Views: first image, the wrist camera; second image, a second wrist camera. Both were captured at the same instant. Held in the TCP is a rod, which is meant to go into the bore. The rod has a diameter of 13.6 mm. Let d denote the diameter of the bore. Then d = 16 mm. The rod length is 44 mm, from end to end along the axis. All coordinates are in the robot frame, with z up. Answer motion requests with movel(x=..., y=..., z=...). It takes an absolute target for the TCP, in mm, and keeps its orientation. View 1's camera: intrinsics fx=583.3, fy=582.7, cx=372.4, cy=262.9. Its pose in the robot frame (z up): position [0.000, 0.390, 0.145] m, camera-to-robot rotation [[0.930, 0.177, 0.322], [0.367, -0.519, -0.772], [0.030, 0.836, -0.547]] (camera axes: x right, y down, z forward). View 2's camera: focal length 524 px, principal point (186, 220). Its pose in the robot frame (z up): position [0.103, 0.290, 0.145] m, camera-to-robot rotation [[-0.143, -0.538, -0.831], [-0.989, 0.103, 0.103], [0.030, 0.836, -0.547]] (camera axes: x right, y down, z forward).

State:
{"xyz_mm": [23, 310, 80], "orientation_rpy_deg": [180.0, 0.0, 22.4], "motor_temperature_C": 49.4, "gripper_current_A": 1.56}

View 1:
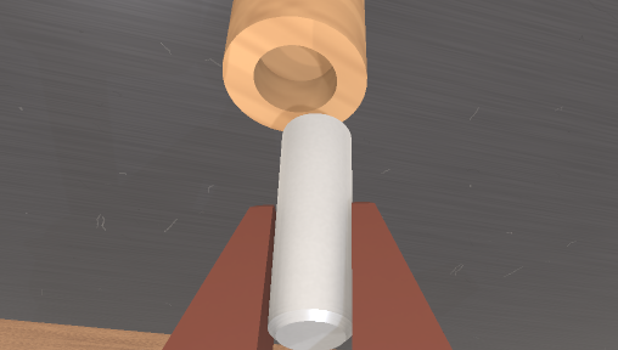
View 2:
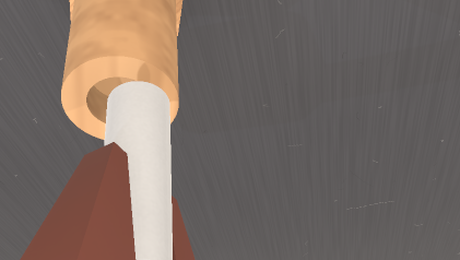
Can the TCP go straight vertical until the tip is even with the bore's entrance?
movel(x=23, y=310, z=73)

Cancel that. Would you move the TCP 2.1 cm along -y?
movel(x=23, y=289, z=80)
